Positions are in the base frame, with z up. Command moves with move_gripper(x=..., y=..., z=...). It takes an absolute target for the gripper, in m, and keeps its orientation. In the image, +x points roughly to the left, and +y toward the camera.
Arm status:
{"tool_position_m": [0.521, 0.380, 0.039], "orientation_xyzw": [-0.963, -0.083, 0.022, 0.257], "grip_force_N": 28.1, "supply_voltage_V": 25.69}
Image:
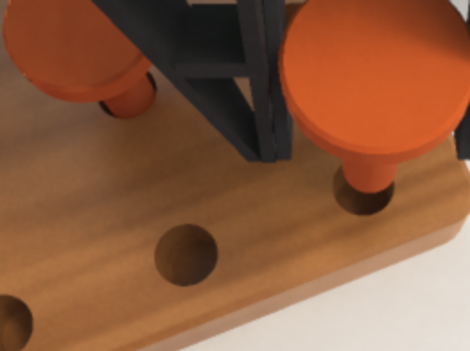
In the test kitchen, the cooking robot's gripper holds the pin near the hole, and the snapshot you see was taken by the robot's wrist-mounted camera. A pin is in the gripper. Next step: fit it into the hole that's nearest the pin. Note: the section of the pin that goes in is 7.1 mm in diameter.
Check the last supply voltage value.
25.69 V
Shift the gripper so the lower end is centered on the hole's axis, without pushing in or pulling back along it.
move_gripper(x=0.522, y=0.380, z=0.039)
